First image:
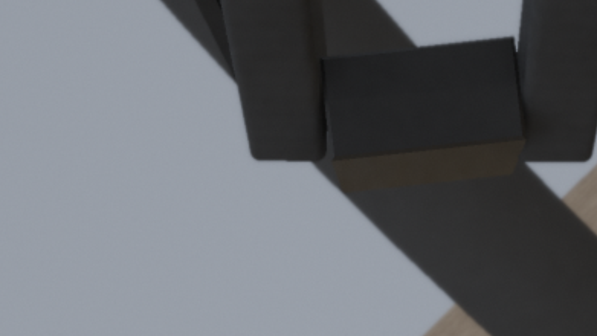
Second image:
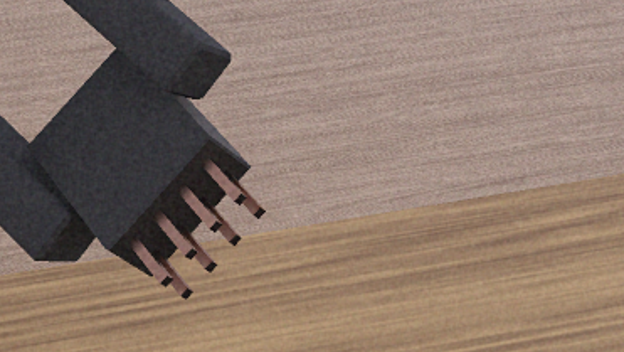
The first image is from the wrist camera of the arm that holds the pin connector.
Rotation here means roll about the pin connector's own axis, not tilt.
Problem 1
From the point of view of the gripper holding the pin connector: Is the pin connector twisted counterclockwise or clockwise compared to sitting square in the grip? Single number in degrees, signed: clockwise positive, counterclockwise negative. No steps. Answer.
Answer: -7
